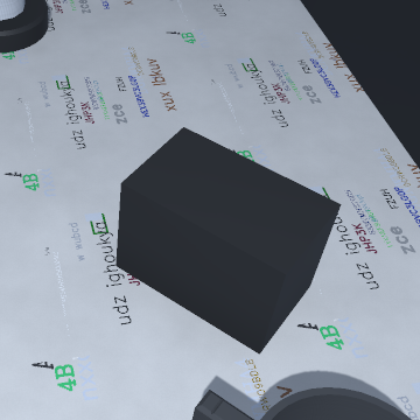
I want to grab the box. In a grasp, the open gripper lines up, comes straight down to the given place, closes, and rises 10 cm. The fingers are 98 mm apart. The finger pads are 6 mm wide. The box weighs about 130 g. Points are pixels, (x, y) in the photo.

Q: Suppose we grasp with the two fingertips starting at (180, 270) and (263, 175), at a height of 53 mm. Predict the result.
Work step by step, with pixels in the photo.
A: Way in: clear.
The fingers overlap it by 23 mm from their tips.
Width at the pads: 65 mm
Once gripped, the pads press on it head-on.
Weight: about 130 g
Center of mass: (220, 237), 1 mm horizontally from the middle of where it's gripped
The pads can hold that.
Answer: It's held firmly, and lifts cleanly.
